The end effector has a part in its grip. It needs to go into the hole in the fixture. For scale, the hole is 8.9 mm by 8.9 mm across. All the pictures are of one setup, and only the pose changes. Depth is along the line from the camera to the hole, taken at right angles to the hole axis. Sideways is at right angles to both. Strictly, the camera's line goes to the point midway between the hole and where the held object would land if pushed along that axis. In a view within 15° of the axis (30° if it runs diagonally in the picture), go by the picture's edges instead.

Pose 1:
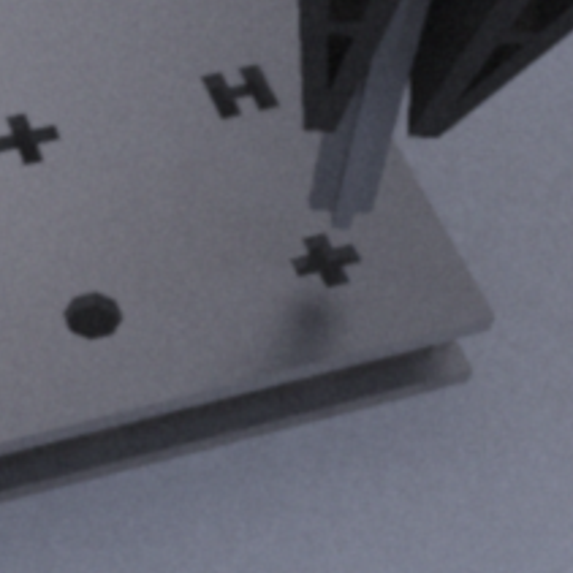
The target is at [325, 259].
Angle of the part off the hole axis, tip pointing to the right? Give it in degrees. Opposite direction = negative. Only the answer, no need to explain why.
0

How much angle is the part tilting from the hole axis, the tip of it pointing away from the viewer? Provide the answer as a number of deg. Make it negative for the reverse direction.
0

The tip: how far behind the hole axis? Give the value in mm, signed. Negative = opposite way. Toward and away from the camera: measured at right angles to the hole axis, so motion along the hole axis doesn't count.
-0.2

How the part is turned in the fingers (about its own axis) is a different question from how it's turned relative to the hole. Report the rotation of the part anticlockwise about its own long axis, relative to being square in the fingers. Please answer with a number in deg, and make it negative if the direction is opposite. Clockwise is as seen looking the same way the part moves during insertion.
0
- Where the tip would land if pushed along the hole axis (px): [326, 260]

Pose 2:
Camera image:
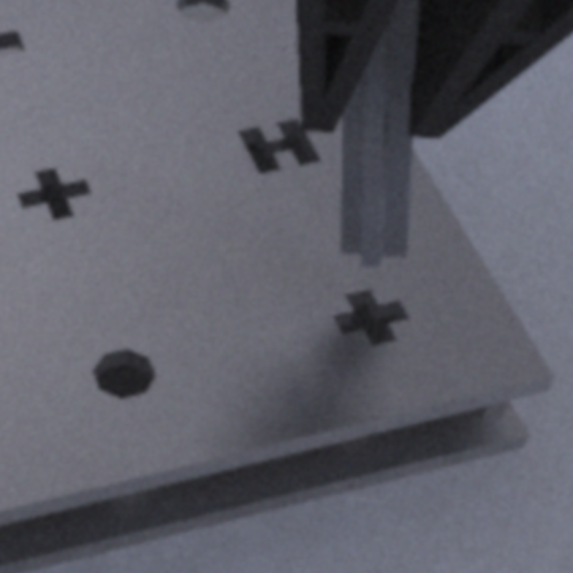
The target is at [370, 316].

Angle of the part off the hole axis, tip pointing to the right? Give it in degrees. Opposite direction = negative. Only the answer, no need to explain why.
10

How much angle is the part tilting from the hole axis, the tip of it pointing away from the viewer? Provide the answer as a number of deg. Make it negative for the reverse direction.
-15

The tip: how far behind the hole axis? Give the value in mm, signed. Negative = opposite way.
2.7

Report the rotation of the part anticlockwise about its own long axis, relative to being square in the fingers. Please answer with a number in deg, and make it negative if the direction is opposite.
-14
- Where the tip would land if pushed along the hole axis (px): [363, 298]

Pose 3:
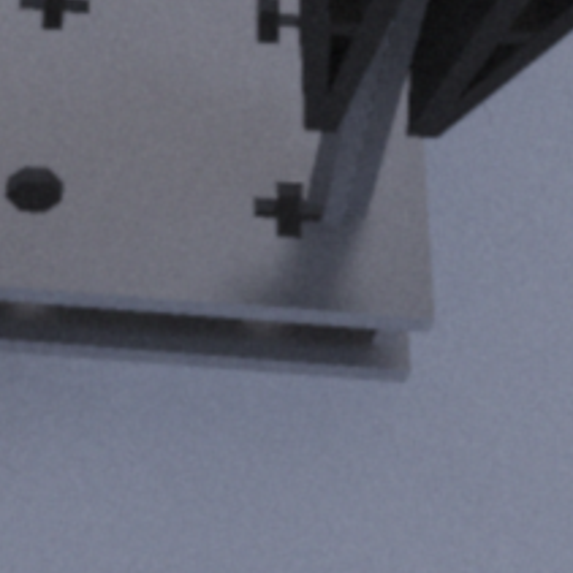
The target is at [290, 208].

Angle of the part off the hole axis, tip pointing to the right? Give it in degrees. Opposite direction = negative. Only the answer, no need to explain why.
2

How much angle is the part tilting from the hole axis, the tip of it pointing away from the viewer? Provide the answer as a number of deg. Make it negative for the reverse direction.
-2

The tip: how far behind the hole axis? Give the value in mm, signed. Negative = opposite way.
2.3

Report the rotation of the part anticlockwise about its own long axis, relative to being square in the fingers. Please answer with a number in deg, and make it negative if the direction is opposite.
-16
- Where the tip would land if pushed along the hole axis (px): [337, 205]

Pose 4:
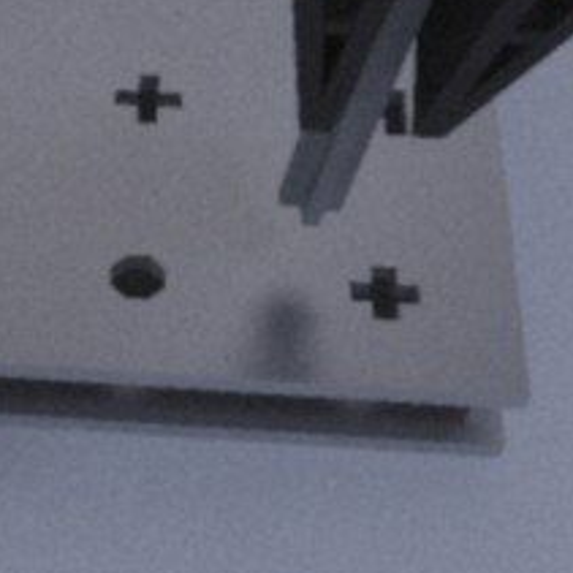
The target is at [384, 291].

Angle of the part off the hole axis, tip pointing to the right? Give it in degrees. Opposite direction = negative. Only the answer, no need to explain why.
-6

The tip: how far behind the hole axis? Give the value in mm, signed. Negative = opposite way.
1.8

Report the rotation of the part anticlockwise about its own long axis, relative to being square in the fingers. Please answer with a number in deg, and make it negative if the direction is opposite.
0
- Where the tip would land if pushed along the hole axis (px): [296, 258]

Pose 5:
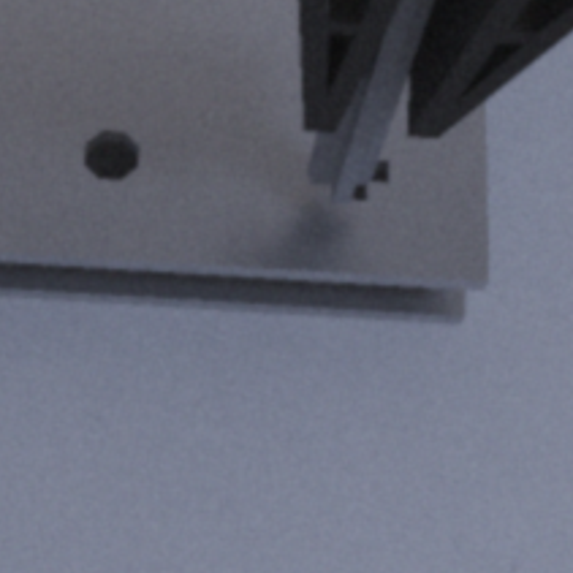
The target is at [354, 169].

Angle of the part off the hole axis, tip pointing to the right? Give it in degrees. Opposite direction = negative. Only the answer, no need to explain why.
1

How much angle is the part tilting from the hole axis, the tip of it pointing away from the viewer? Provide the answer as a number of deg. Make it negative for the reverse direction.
-4

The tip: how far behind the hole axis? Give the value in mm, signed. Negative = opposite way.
-5.6

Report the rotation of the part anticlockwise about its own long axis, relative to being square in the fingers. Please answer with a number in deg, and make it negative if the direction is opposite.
5
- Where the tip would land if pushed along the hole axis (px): [329, 201]

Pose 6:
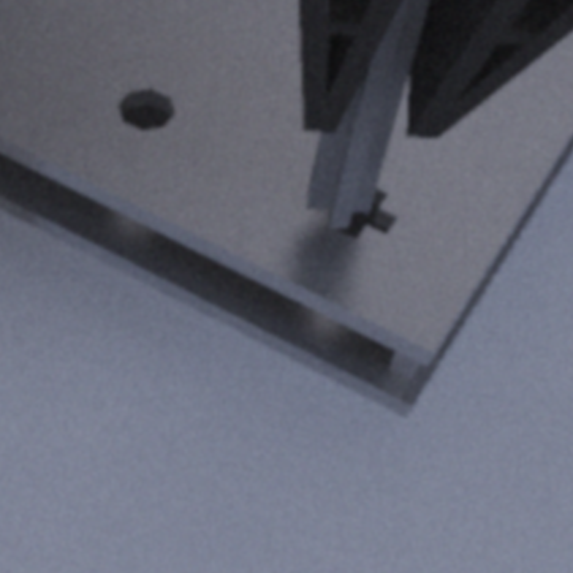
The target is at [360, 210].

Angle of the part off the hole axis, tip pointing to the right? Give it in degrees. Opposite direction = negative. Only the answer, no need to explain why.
0

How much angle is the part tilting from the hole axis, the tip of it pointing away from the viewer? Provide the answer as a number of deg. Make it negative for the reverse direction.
0

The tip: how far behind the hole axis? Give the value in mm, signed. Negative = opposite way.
-2.9

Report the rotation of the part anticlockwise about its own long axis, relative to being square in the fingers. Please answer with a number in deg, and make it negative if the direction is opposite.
0
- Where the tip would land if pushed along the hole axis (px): [333, 221]

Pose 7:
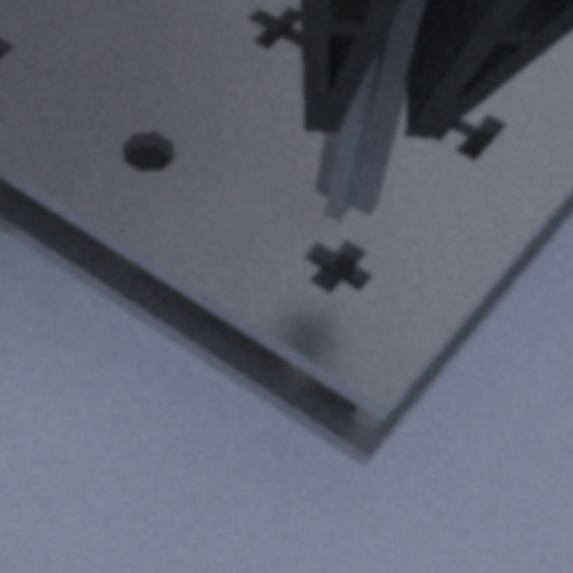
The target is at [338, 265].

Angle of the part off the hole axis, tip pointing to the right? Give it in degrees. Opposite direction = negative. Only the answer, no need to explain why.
1

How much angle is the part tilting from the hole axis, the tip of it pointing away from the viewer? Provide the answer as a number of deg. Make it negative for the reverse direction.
3

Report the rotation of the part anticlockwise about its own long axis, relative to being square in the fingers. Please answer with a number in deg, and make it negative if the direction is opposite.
-27
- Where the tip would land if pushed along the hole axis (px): [328, 265]

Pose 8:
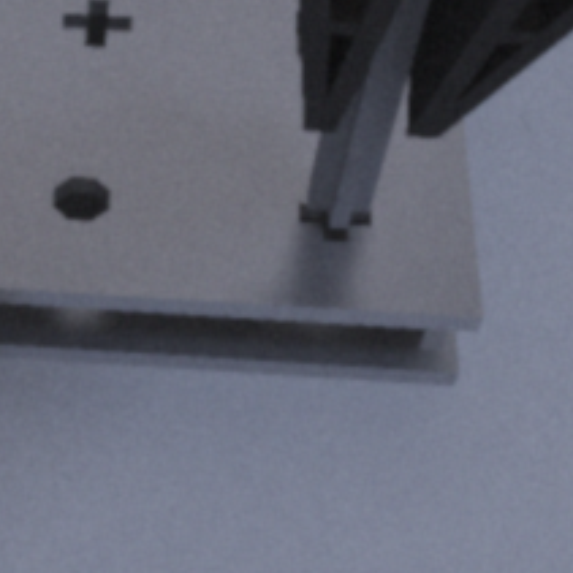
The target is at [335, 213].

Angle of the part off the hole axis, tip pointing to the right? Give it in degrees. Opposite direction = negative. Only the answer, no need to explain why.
0

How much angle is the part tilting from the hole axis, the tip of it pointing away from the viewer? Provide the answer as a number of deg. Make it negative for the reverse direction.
0

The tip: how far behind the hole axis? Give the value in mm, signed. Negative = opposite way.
0.0

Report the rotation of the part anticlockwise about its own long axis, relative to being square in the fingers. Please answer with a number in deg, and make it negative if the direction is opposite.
0
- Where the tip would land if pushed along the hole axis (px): [335, 213]
